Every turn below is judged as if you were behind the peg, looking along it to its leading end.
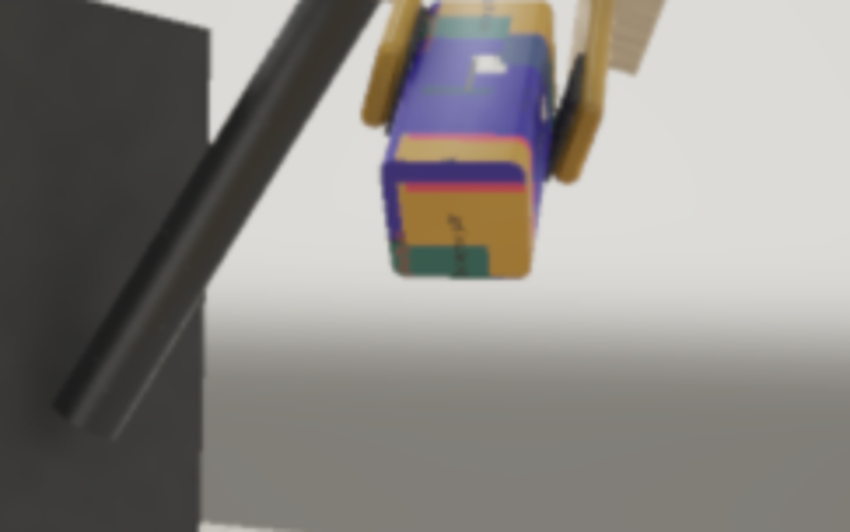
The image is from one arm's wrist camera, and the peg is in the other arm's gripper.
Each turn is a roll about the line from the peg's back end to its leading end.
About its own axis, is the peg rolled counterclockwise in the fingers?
no
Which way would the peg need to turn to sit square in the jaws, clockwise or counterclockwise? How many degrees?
19 degrees counterclockwise
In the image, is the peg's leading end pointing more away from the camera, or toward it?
toward
